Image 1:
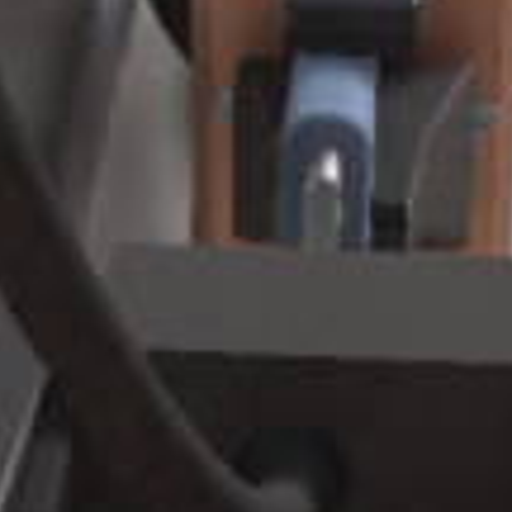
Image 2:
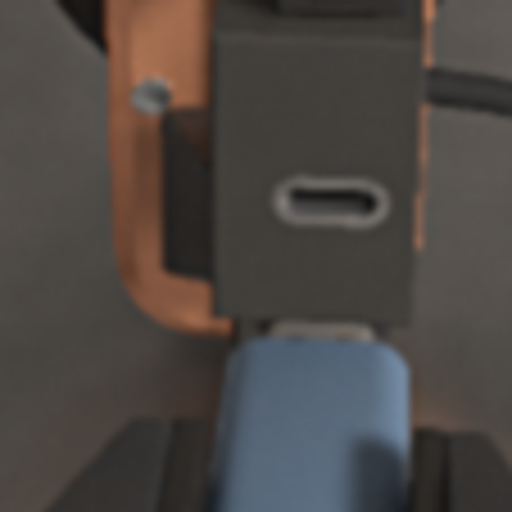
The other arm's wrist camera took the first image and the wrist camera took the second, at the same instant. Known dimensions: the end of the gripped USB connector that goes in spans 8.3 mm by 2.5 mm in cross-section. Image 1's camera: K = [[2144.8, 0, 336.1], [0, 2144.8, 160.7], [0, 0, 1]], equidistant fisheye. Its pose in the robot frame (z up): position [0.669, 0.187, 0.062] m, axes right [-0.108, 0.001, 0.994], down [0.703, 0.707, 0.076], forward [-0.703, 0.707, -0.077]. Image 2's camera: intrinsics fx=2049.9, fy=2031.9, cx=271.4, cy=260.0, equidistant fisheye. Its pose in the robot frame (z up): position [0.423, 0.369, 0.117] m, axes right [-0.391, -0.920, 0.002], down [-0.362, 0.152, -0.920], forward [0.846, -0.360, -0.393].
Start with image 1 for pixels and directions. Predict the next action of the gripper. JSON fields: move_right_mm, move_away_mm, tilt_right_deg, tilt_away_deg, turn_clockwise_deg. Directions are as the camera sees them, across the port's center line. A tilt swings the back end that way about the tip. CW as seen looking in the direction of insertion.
{"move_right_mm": -0.1, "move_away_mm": -0.1, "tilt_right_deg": 0, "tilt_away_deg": 0, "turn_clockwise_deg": 0}

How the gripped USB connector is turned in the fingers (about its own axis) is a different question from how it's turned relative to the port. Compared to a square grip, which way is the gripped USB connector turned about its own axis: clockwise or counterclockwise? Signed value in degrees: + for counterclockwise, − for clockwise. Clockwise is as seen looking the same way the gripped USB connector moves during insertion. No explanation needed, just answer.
0
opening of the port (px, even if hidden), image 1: [304, 356]
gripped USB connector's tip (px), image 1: [320, 226]
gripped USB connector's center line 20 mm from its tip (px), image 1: [329, 146]
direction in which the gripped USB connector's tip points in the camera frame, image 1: [-0.03, 0.32, -0.95]
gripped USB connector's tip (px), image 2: [320, 335]
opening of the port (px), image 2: [330, 202]
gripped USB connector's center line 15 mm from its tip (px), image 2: [312, 434]
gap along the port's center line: 25.1 mm
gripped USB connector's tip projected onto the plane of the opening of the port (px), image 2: [330, 201]
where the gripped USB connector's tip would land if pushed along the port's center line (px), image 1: [305, 357]

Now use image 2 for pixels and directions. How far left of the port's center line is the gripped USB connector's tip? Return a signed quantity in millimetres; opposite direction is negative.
0.1

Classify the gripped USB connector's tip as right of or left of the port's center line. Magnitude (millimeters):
0.1 mm left
